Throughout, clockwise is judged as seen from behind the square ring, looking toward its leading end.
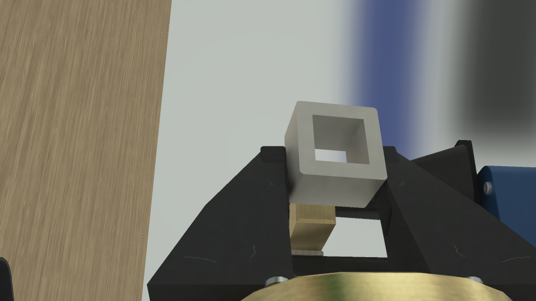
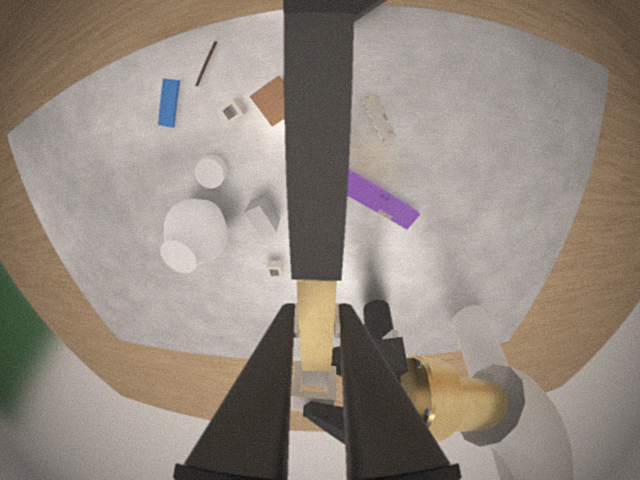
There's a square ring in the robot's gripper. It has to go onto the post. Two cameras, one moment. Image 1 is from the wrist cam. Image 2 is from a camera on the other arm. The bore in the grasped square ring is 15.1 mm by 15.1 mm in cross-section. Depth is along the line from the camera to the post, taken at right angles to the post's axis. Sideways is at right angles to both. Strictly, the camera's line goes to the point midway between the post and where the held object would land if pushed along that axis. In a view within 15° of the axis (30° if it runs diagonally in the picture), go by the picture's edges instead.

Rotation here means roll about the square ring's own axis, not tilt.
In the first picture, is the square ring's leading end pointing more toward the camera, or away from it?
away
